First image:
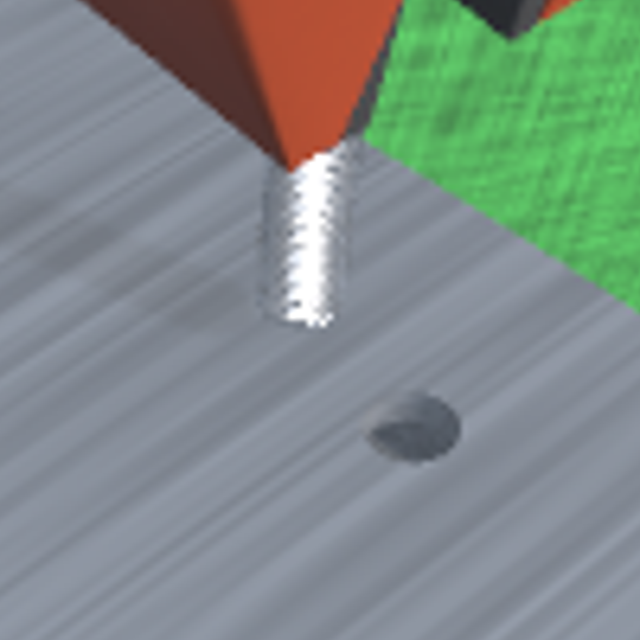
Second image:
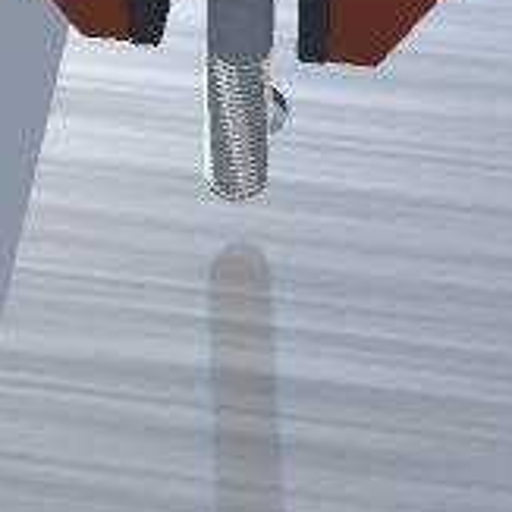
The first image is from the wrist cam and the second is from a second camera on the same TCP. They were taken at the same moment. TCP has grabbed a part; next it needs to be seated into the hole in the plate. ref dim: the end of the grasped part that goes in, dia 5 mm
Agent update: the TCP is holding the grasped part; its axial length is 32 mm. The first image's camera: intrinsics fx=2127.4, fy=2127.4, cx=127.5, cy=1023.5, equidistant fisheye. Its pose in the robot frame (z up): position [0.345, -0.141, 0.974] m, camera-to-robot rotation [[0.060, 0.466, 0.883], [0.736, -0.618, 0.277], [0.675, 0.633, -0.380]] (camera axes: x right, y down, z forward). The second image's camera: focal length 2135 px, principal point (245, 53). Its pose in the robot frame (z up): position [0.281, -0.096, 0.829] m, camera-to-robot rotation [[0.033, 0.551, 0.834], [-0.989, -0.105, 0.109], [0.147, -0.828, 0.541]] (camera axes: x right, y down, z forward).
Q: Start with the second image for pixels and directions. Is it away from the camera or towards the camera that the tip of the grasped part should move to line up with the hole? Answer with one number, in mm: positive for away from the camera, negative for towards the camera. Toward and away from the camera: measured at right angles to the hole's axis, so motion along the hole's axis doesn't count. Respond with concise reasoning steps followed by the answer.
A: The second image: tip at (236, 177), hole at (254, 110)
The first image: tip at (299, 297), hole at (411, 426)
Let g be the gap along the axis, d the offset away from the second image's camera, and s the offset to the right in the second image
s ≈ -1.8 mm
In the second image it looks -5.1 mm out along the axis: 0.53 g + 0.85 d + 0.01 s = -5.1
In the first image it looks 6.9 mm out along the axis: 0.69 g - 0.34 d - 0.63 s = 6.9
Solving: g = 4.1 mm, d = -8.6 mm
Final answer: +8.6

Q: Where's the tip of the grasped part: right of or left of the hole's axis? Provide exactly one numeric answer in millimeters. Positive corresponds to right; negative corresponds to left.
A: -1.8

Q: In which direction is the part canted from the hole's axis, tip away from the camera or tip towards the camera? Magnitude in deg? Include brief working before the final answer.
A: If it were straight, the part would be seen about 30° from end-on
It's seen about 37° from end-on
Its rear end leans 37 - 30 = 7° away from the camera, so its tip points towards the camera
Final answer: towards, 7 degrees

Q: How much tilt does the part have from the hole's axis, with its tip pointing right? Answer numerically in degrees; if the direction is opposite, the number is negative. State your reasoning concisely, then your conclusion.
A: Tip at (236, 177)
20 mm back along its center line: (241, 8)
If it were straight, that would be at (226, 34)
The difference has a component of 16.5 px right
At about 14.07 px/mm, that's 16.5 / 14.07 = 1.2 mm
Its rear end leans asin(1.2 / 20) = 3° that way, so its tip points left
Final answer: -3

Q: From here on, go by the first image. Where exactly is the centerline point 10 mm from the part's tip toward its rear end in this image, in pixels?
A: (311, 174)

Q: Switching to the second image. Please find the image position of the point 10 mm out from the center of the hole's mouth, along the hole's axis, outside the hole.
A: (250, 43)

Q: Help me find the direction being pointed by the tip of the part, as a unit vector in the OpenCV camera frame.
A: [-0.02, 0.65, 0.76]

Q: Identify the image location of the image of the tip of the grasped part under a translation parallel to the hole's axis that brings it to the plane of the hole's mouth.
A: (238, 202)

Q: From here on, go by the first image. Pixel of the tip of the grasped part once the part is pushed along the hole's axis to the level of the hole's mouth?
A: (298, 348)

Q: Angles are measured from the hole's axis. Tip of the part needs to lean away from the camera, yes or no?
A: No
